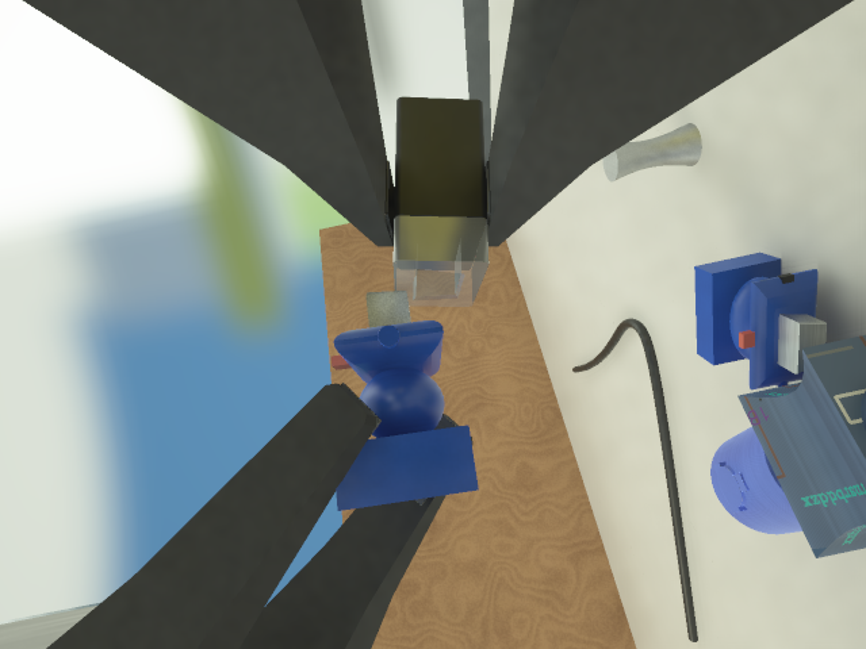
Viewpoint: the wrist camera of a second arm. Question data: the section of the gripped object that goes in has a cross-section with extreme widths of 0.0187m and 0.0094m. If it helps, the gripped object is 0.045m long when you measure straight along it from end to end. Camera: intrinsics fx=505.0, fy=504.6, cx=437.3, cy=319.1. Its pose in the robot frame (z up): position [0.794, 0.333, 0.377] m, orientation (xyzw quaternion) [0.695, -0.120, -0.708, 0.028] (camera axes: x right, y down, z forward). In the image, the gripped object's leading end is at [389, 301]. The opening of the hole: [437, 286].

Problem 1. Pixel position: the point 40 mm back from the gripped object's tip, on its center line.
[409, 468]

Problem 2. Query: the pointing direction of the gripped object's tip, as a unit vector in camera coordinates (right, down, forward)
[-0.14, -0.96, 0.26]

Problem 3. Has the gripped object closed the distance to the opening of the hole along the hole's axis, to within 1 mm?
Yes

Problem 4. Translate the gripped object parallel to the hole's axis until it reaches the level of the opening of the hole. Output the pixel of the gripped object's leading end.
[389, 297]

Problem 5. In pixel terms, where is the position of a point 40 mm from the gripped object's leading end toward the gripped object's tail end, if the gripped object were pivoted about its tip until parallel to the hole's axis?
[385, 470]

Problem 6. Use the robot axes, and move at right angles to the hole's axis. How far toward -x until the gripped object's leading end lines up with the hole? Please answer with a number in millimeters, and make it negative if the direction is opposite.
-7.4

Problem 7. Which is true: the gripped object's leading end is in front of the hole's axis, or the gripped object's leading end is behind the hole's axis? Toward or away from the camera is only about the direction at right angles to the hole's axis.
Behind

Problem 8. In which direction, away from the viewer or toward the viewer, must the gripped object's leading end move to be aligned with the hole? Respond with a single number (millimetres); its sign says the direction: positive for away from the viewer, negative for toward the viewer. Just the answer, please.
-8.5

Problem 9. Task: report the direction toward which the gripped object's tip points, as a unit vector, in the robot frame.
[-0.13, 0.99, -0.06]

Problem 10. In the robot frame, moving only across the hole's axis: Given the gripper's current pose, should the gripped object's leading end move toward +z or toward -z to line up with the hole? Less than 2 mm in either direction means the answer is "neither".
-z

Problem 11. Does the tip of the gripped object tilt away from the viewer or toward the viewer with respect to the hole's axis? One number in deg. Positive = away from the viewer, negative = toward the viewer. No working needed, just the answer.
-1

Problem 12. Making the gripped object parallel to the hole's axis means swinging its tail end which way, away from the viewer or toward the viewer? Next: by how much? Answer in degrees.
Toward, 1°

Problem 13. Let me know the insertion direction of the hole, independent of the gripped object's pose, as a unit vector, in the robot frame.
[-0.16, 0.97, -0.19]

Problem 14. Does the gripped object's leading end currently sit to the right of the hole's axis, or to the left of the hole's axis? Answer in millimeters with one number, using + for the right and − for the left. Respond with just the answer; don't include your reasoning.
-11.5

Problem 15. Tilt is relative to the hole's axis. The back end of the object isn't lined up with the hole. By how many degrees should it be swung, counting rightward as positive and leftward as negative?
-8°

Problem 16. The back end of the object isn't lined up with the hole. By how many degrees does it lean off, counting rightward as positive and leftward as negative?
+8°
